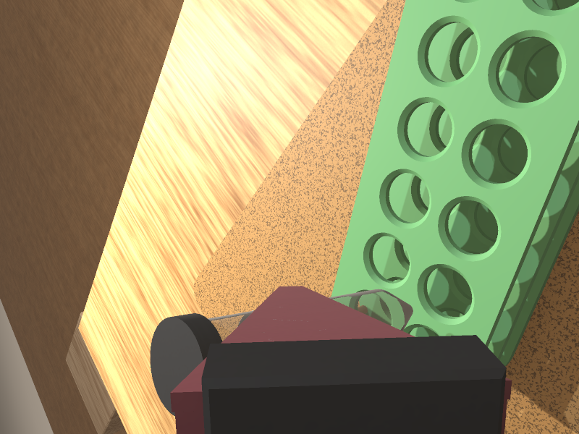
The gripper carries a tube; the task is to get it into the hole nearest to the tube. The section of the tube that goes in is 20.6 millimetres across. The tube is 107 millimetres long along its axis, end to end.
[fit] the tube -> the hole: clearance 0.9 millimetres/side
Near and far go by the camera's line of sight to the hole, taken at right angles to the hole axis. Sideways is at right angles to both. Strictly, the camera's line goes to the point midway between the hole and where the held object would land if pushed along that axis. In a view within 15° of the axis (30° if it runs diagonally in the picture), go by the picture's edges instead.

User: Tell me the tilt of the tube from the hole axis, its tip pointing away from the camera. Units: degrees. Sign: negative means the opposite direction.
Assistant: 6

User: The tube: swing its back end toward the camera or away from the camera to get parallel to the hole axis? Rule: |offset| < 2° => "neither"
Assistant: Away

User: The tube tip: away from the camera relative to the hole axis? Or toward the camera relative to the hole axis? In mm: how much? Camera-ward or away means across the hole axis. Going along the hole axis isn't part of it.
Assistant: Away, 3.9 mm

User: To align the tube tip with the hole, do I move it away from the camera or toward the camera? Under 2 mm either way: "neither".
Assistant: Toward

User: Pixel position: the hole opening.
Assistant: (444, 294)

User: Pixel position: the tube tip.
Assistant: (407, 310)

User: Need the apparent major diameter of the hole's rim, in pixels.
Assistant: 55 px

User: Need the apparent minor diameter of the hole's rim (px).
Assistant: 44 px

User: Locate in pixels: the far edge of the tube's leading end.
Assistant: (402, 312)

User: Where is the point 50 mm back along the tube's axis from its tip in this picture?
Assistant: (325, 330)

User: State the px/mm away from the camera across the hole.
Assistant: 2.0

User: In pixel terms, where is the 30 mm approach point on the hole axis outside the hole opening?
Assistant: (404, 315)

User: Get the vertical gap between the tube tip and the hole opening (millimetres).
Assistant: 22.4 mm

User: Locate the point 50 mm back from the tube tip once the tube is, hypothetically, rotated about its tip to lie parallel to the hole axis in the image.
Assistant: (323, 353)

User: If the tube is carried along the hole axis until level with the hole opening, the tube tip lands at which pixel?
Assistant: (436, 295)
